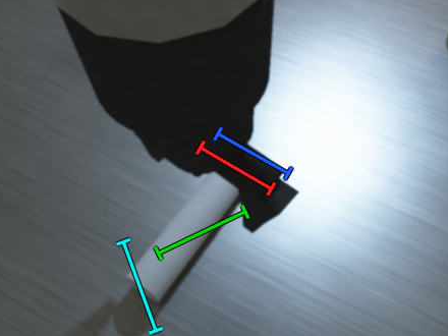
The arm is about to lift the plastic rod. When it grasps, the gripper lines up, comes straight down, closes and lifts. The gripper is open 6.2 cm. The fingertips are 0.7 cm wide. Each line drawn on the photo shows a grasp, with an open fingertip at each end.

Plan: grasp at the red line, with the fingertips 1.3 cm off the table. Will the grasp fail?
No.
